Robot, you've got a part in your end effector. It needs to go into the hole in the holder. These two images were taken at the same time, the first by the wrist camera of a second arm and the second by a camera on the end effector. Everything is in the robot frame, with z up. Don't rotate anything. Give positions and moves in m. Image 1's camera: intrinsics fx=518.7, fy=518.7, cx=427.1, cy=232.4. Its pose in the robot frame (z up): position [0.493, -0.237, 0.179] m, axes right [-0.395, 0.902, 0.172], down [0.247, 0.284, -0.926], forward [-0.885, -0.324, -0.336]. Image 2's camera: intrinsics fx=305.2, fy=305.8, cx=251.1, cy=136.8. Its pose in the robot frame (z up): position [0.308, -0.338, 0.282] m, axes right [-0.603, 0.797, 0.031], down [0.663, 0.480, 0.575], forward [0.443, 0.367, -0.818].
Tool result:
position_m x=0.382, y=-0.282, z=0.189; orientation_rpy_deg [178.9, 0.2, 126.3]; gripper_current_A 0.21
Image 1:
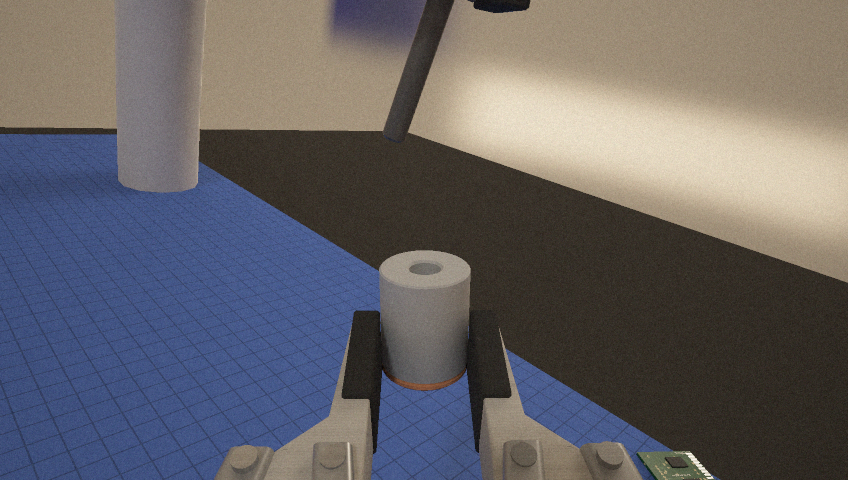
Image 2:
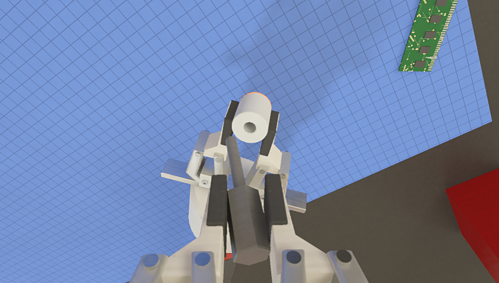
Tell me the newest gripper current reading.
0.21 A
